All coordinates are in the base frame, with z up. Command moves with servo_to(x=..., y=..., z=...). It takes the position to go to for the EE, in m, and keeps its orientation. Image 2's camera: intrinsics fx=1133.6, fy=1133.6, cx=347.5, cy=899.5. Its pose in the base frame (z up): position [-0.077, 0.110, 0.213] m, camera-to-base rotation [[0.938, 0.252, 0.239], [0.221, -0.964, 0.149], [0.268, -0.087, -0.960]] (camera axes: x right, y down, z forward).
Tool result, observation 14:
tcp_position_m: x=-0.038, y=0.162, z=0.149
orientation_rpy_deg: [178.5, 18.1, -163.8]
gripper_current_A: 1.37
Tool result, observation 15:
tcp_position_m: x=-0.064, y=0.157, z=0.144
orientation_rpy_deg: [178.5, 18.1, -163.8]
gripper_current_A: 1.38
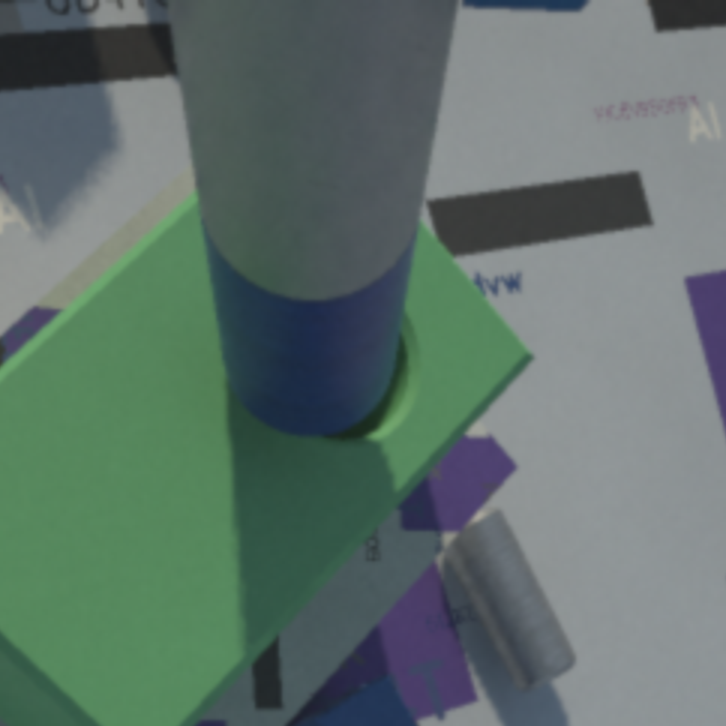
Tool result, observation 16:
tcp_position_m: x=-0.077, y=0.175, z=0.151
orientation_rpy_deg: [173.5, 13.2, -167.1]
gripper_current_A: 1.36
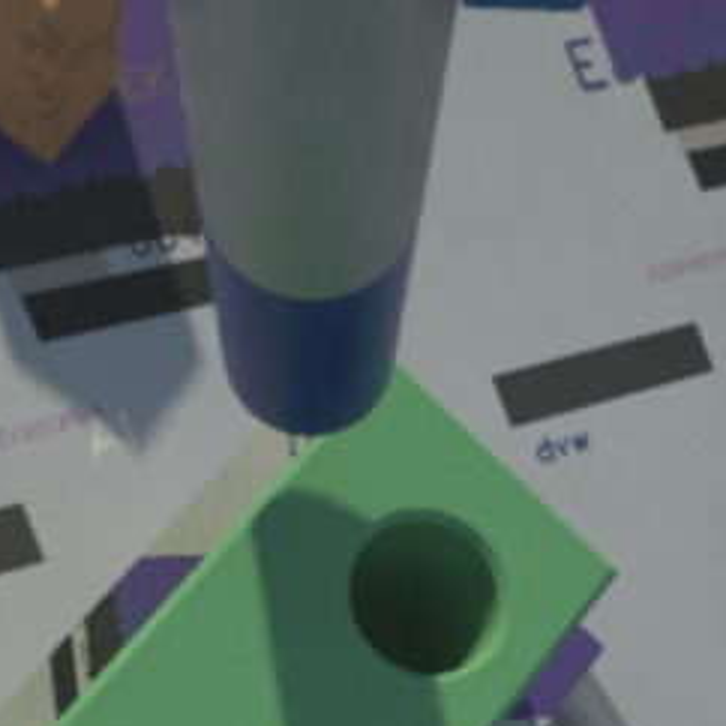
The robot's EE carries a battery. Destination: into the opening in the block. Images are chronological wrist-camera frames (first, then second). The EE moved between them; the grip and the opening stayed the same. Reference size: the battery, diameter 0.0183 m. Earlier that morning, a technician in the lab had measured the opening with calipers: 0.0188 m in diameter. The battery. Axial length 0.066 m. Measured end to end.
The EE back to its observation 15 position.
servo_to(x=-0.064, y=0.157, z=0.144)
